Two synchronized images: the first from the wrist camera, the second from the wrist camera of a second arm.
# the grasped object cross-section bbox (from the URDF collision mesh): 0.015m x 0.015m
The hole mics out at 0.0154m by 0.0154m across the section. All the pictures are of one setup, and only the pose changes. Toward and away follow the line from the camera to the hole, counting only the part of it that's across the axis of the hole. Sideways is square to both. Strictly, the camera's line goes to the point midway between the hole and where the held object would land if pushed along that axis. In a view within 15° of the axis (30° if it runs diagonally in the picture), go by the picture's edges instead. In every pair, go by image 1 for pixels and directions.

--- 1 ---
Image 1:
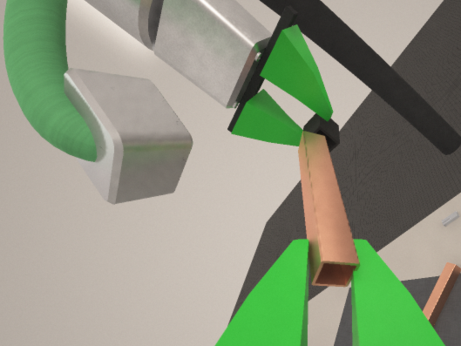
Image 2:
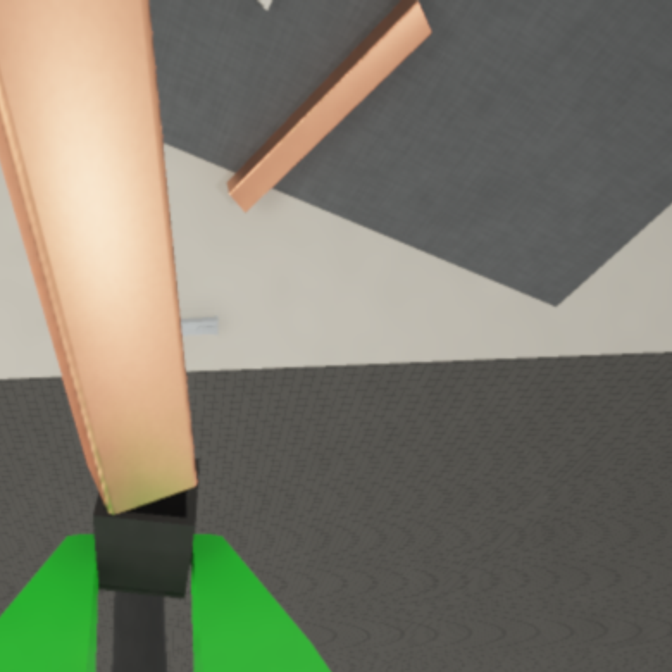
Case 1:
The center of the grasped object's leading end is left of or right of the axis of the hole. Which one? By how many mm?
left, 6 mm
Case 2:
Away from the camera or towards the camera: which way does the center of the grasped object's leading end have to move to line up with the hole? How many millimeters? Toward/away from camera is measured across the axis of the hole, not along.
away, 6 mm
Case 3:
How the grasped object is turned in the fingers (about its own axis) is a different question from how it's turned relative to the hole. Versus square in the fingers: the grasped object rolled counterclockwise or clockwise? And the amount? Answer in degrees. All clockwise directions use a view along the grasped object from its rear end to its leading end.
clockwise, 17°

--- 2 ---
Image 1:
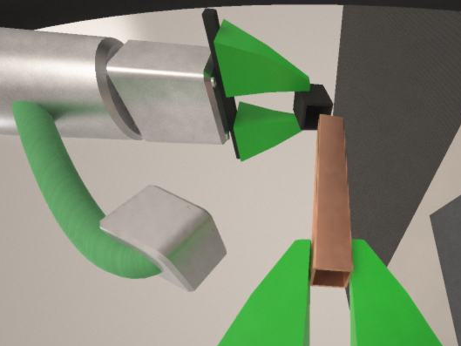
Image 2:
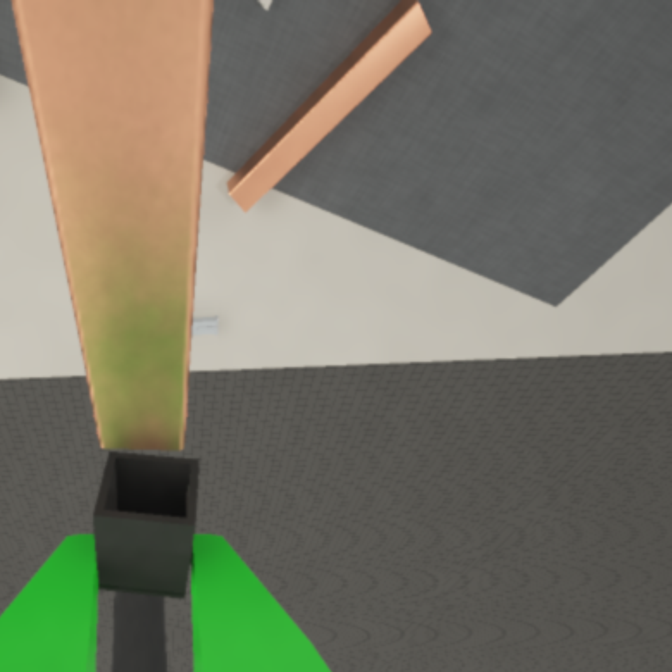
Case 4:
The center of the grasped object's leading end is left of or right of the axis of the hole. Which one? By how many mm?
right, 5 mm
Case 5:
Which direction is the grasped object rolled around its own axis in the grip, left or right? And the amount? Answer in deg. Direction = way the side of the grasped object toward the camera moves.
right, 9°
